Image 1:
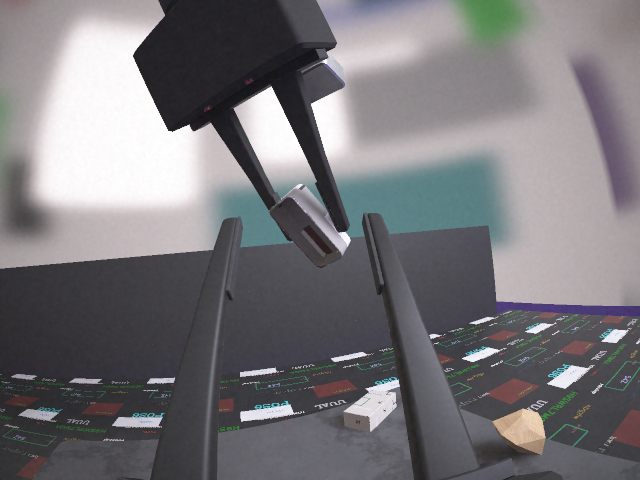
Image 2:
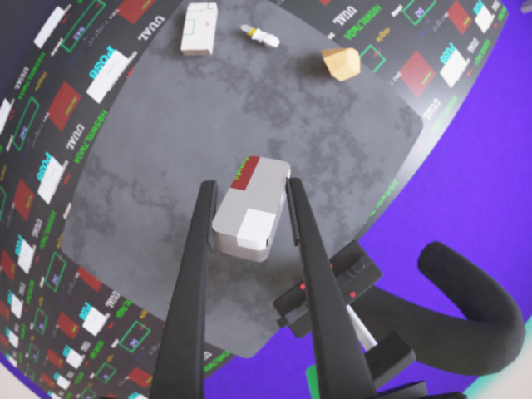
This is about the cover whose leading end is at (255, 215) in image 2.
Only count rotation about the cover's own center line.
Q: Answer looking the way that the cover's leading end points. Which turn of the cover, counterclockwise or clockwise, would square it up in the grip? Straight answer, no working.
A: Counterclockwise
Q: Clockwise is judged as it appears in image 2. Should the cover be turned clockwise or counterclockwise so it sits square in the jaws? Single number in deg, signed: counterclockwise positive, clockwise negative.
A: 19
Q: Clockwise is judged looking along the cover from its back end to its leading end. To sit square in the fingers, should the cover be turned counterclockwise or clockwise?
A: Counterclockwise
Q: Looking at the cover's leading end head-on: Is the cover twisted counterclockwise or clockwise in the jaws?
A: Counterclockwise
